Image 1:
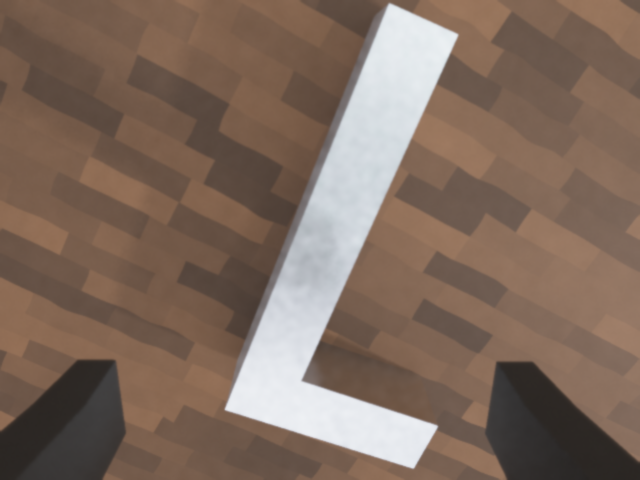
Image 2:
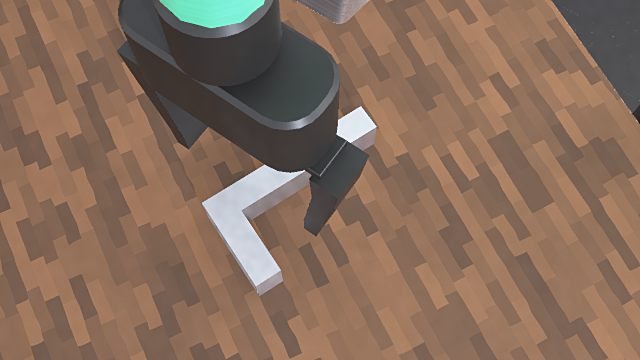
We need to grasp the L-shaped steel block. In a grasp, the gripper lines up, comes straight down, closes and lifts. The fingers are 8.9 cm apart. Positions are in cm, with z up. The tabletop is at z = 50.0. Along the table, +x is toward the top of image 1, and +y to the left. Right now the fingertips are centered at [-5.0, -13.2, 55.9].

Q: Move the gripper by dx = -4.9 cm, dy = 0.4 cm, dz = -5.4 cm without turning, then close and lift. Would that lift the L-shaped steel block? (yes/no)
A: no

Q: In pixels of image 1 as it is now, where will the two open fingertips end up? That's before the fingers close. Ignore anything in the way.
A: [180, 414] and [415, 415]
